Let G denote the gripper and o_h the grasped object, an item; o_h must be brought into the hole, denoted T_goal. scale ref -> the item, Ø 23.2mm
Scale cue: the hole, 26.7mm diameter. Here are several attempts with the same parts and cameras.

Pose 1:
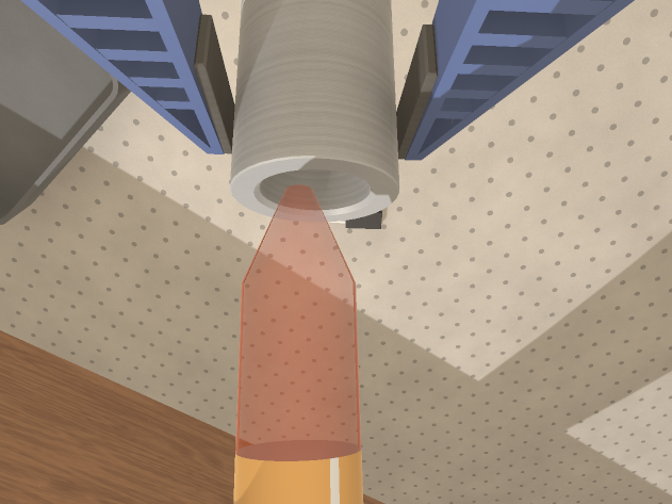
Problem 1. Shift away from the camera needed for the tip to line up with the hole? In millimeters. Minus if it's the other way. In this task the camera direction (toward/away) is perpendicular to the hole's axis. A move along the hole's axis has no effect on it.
10

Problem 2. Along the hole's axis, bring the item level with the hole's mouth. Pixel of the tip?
[299, 177]

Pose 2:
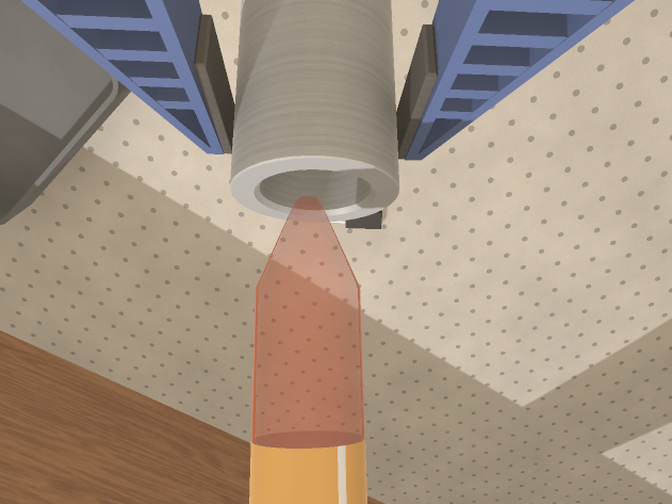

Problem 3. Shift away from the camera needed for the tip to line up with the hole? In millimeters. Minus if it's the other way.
2

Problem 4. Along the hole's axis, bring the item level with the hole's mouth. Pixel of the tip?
[307, 192]

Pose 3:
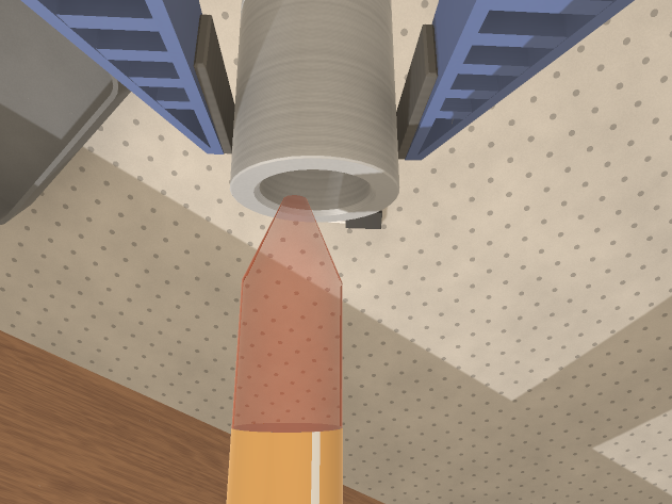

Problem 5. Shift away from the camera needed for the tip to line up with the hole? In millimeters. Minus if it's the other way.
-2

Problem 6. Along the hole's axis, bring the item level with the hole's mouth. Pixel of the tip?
[295, 199]

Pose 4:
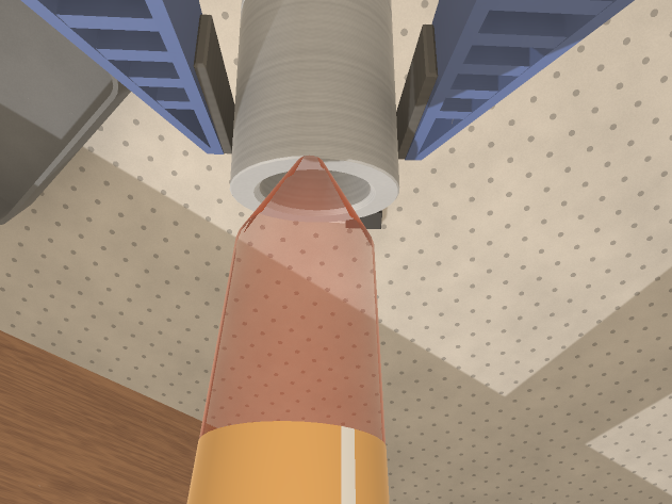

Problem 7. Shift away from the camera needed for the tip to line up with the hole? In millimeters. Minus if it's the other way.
20

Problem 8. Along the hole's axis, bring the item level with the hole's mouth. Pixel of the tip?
[310, 156]

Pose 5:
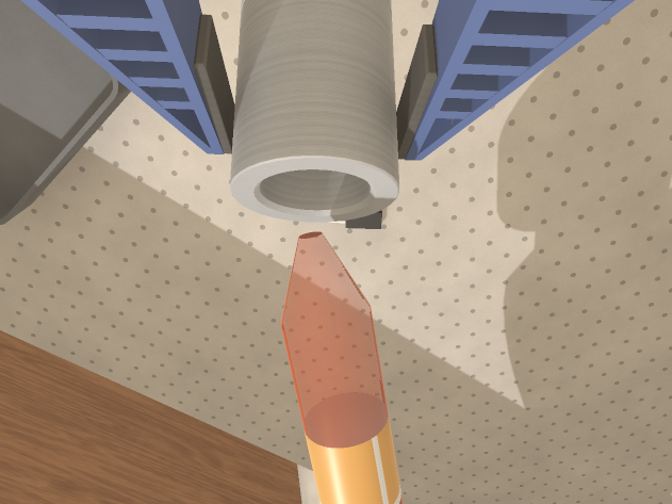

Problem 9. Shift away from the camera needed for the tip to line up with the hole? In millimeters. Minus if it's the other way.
-3

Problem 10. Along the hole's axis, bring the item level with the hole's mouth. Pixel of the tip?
[310, 200]

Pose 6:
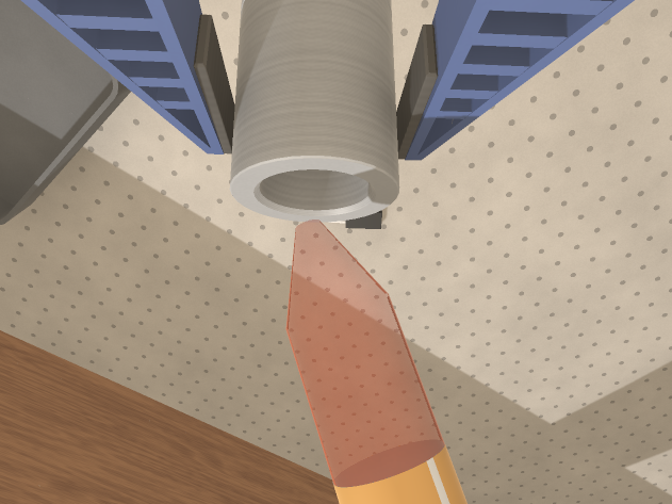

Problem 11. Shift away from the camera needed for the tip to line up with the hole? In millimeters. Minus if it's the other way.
4

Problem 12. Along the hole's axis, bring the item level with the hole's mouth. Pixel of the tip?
[308, 188]

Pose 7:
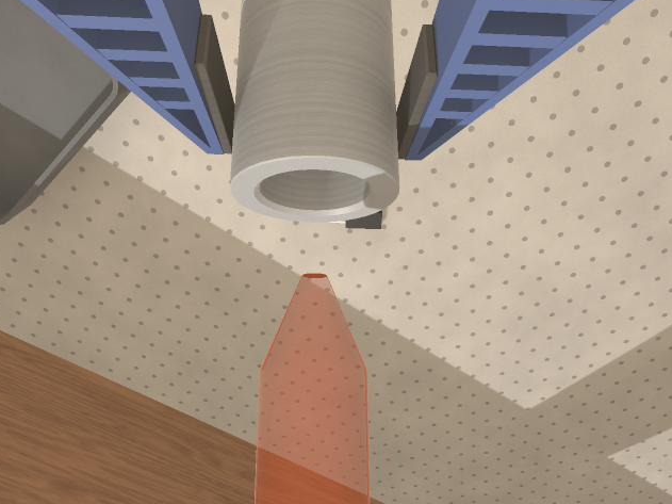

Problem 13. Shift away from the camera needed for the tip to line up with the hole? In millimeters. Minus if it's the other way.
0

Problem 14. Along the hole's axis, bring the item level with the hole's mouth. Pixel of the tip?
[315, 195]

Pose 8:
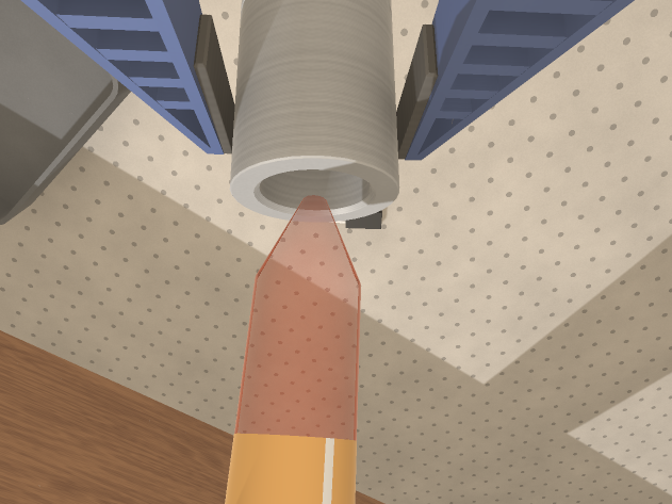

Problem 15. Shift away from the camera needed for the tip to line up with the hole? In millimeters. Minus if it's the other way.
1

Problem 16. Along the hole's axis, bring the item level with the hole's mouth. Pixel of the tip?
[314, 194]
